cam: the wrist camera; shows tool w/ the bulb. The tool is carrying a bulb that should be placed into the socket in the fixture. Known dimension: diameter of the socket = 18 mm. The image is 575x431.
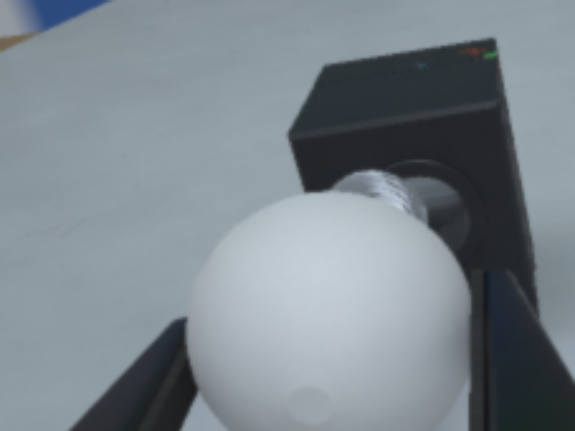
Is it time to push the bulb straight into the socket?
Not yet. Swing the bulb's rear end 2.2 degrees right, pivoting on its leading end. Move the bulb 8 mm right and 11 mm farther from the camera. Then guide it straight in.
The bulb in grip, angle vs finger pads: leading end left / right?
right
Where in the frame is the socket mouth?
[421, 221]
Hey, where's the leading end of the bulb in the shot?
[375, 218]
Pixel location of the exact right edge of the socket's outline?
[468, 230]
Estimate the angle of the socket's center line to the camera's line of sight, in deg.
23.4
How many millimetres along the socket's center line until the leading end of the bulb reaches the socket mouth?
27 mm
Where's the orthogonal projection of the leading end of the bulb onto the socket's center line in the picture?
[413, 286]
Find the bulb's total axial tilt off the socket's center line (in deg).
2.4
